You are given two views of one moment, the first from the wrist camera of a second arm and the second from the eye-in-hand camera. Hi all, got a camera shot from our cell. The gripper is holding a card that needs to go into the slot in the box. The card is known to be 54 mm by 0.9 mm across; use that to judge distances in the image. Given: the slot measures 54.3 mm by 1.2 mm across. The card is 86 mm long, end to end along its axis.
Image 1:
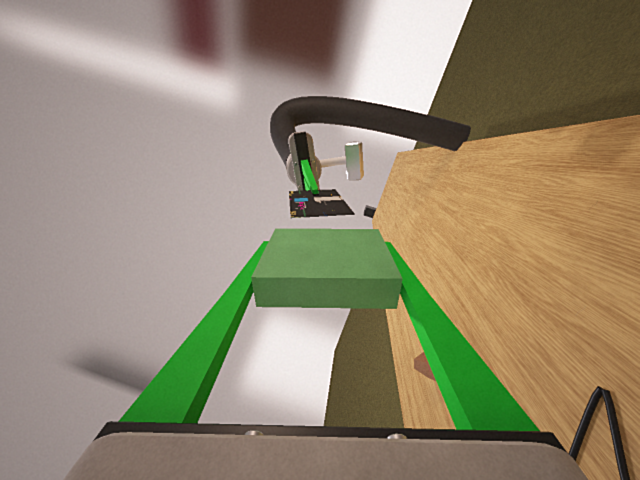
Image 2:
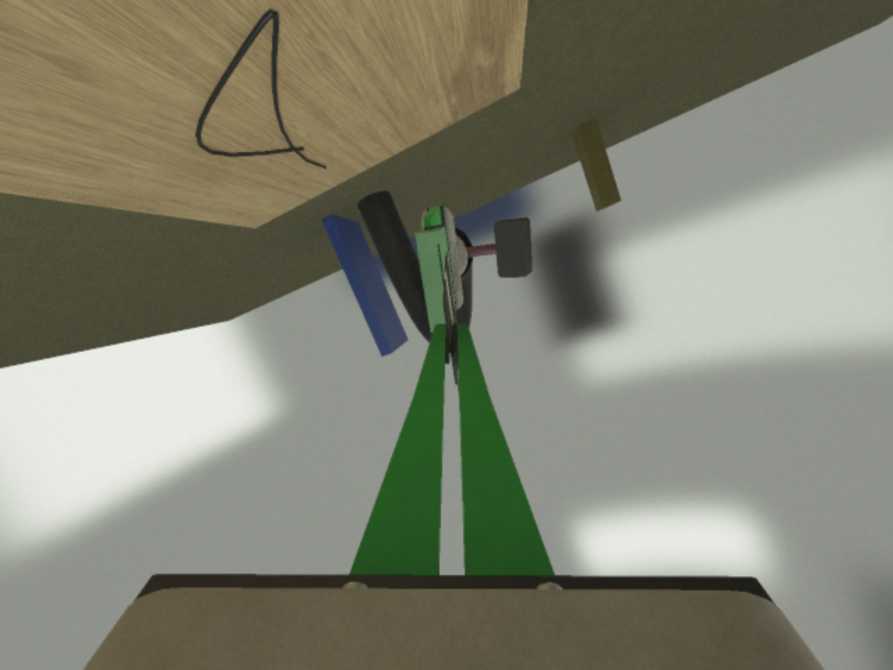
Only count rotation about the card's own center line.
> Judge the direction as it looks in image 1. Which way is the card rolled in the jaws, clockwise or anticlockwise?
Clockwise

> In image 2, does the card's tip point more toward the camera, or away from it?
Away

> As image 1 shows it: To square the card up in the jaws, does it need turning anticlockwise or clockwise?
Anticlockwise
